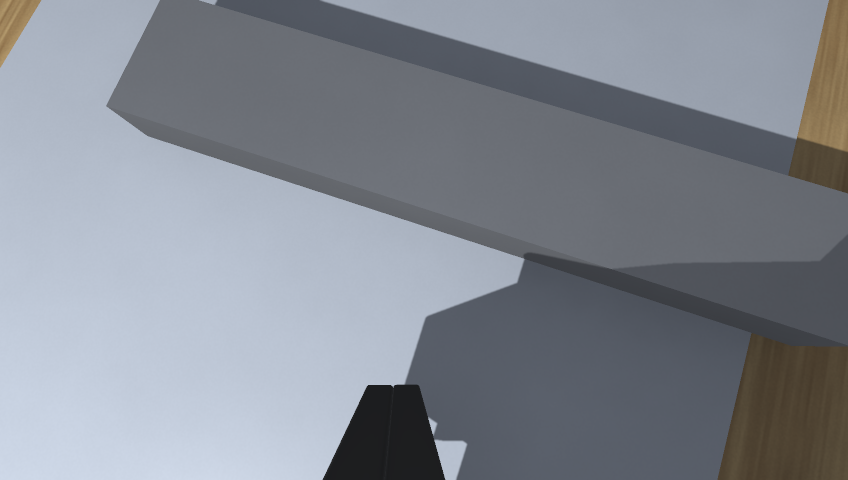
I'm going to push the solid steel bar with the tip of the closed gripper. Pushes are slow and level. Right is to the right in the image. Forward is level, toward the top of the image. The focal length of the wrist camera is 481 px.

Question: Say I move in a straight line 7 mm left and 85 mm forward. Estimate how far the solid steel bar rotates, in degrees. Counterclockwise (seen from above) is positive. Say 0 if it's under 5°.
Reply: -17
